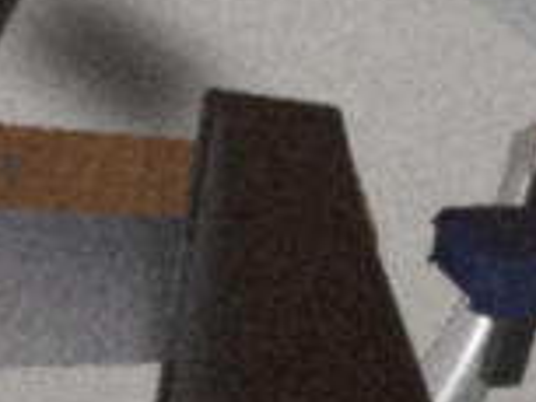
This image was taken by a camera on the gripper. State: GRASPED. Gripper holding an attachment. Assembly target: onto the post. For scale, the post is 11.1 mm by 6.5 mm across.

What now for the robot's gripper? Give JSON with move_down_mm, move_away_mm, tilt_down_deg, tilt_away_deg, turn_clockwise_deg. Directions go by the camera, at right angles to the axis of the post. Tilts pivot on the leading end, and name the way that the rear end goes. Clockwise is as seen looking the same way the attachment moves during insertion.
{"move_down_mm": 1.6, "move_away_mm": -3.0, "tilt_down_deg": 4, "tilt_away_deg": -18, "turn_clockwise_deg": -1}

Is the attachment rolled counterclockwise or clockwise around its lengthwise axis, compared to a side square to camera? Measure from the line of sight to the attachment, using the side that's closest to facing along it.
clockwise

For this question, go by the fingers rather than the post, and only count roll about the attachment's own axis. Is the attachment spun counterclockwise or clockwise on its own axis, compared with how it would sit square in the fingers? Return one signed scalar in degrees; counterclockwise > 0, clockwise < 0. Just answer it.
-1.0

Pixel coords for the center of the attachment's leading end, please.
x=361, y=248

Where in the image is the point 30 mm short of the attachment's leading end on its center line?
x=57, y=239

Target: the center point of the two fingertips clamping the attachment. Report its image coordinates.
x=253, y=218

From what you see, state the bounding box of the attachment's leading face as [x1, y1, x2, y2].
[345, 156, 380, 354]

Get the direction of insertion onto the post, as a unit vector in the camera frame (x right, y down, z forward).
[0.92, 0.08, 0.38]

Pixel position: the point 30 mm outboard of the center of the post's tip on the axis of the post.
x=163, y=276

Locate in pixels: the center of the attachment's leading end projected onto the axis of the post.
x=376, y=265

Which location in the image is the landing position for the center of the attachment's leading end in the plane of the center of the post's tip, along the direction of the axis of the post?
x=434, y=245

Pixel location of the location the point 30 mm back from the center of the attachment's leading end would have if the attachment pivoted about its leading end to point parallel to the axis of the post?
x=59, y=261
